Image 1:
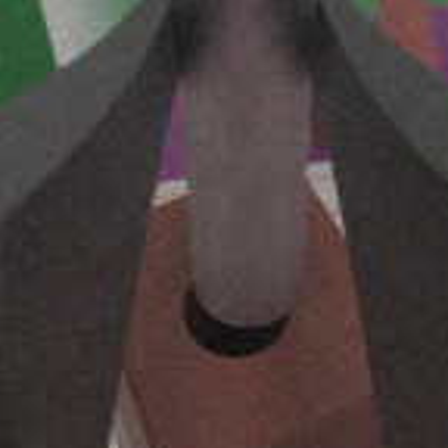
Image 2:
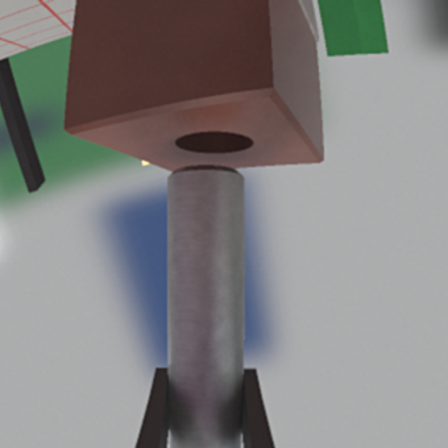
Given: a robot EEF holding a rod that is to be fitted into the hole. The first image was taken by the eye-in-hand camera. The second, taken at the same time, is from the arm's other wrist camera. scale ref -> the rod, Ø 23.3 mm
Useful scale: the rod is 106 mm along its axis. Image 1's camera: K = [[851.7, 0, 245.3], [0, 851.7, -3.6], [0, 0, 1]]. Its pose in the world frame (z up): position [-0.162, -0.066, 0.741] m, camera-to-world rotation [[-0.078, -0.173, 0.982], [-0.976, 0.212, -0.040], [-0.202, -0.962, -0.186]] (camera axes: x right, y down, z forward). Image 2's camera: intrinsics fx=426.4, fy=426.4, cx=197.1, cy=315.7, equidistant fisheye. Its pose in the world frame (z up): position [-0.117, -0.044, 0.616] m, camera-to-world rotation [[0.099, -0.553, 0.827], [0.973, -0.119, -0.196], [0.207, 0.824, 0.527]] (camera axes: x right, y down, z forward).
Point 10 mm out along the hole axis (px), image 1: (235, 280)

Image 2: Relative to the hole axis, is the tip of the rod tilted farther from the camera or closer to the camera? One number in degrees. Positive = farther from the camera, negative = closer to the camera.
-0.6
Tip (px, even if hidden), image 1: (247, 284)

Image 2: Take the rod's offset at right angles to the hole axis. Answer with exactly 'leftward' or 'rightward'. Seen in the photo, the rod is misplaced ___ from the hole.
leftward
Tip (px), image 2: (205, 171)
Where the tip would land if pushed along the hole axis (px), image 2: (205, 143)
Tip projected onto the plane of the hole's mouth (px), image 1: (247, 308)
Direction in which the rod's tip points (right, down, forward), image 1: [0.01, 0.80, 0.60]
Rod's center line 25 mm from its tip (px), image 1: (246, 209)
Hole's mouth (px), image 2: (214, 143)
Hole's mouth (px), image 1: (235, 307)
